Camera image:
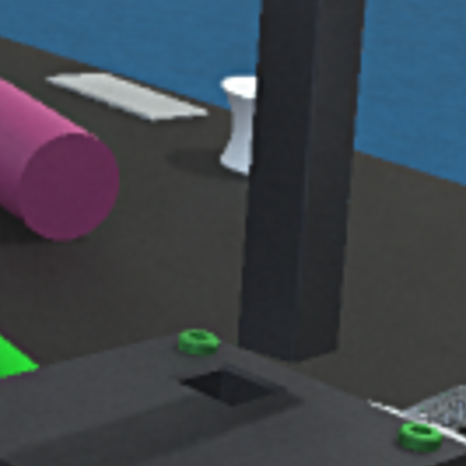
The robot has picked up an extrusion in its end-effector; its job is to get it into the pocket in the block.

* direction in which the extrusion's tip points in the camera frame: [-0.05, 0.97, 0.25]
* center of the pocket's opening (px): x=227, y=382

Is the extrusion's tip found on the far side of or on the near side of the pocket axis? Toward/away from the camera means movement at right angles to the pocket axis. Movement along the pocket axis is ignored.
far side
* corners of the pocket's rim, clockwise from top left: x=173, y=377, x=223, y=363, x=281, y=388, x=231, y=403

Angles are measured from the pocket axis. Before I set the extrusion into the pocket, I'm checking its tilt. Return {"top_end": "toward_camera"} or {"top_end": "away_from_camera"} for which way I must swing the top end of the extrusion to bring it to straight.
{"top_end": "toward_camera"}

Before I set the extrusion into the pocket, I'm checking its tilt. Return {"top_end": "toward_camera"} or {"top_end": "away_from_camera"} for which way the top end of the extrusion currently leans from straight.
{"top_end": "away_from_camera"}

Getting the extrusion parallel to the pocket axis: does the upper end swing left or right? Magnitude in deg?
right, 4.0°

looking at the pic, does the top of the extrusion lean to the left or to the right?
left
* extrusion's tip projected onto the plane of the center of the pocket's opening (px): x=281, y=385
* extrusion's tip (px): x=287, y=348
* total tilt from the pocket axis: 5.0°
